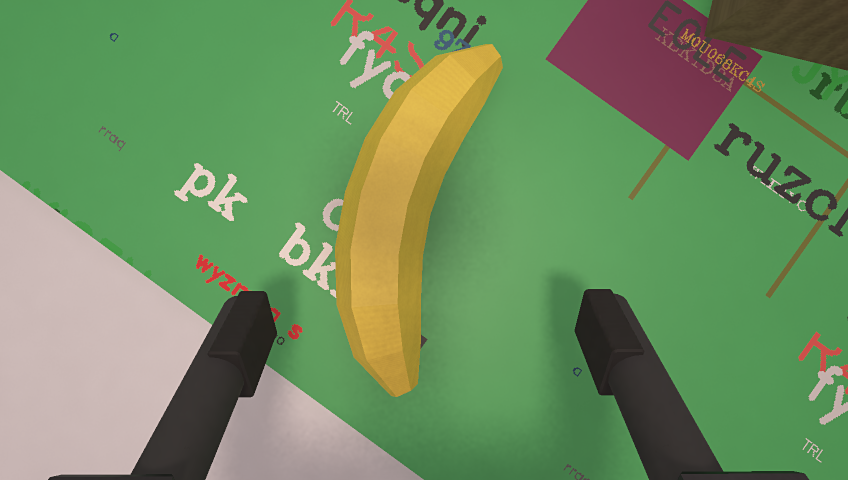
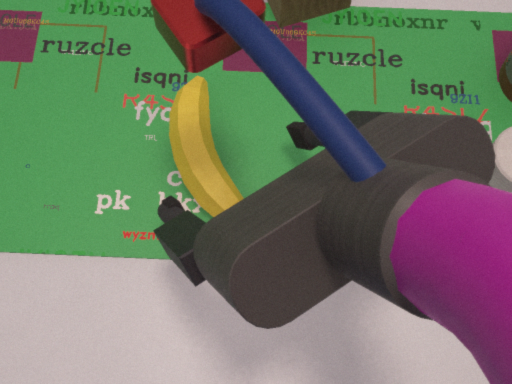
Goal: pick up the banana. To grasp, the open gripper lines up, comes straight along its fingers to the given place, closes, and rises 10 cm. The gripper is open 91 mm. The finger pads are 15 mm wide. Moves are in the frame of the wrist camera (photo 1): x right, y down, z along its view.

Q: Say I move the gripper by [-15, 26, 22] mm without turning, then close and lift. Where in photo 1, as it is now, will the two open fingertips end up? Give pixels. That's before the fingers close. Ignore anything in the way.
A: [250, 378] and [513, 377]

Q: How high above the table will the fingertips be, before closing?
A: 10 mm

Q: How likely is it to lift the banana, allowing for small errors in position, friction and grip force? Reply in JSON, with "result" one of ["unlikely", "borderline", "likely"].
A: {"result": "unlikely"}

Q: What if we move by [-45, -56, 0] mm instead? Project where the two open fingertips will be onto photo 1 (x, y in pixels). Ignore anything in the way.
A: [122, 124] and [428, 122]

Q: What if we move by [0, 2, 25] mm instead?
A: [296, 306] and [554, 304]
